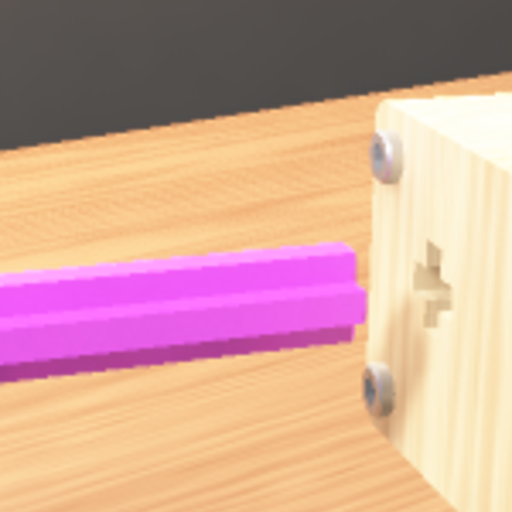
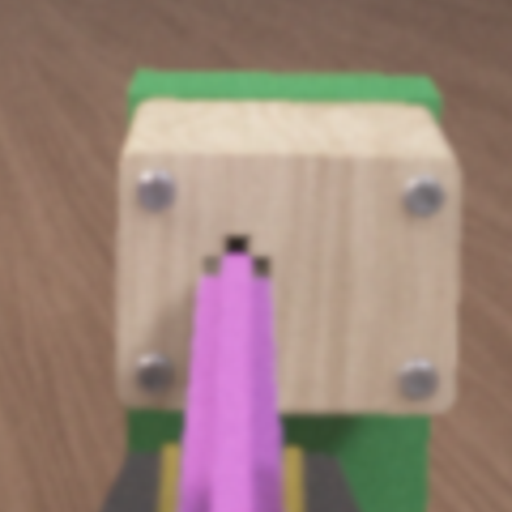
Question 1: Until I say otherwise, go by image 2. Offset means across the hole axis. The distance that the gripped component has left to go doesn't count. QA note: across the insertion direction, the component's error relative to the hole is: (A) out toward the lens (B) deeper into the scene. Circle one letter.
A

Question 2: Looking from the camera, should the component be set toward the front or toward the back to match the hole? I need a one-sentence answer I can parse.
It should be set toward the back.
